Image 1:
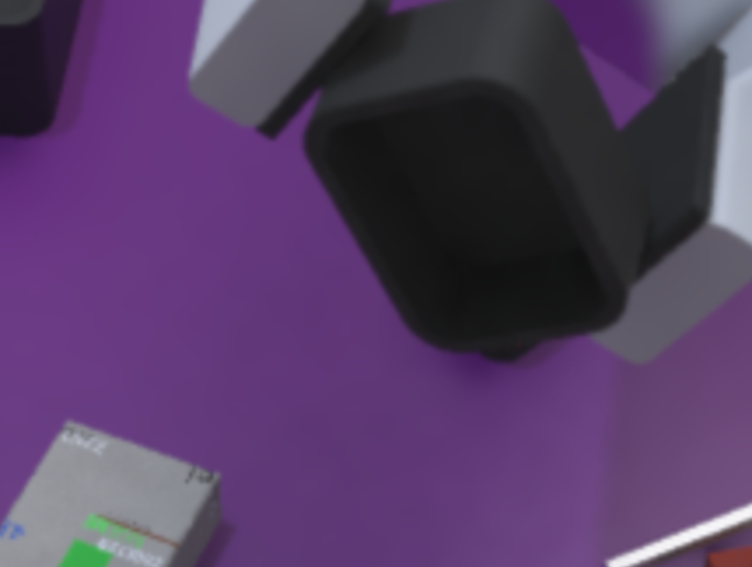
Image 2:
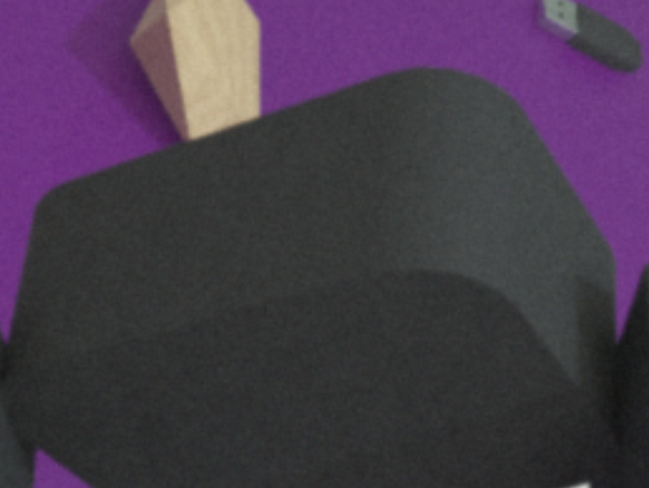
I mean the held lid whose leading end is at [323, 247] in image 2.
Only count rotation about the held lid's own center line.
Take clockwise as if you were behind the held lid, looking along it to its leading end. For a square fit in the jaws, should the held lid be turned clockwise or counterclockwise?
Clockwise
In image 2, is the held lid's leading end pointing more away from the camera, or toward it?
Away
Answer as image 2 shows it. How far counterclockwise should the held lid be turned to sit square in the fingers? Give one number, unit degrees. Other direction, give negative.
-30
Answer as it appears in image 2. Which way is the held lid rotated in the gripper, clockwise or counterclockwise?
Counterclockwise
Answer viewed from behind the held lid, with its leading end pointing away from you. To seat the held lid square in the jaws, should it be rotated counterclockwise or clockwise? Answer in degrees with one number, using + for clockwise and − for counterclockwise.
30
